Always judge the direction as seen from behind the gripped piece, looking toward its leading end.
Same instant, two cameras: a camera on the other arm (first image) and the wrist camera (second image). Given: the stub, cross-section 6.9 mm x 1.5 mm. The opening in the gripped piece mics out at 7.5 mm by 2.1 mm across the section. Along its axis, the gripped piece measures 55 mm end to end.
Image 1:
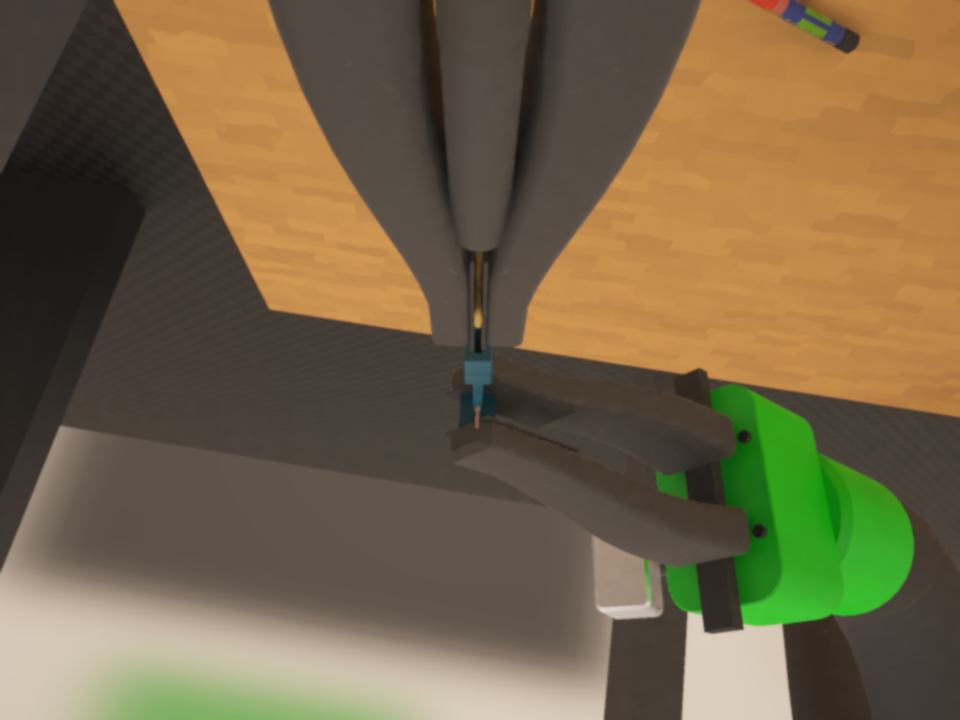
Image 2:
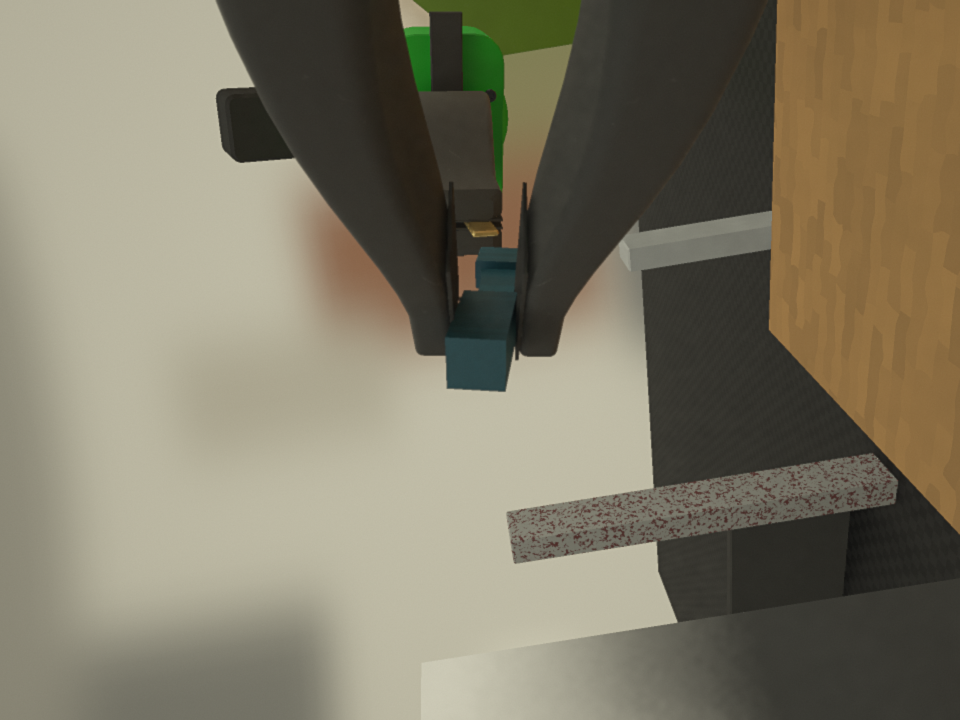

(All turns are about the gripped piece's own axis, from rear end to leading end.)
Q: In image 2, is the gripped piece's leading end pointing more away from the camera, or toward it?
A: away
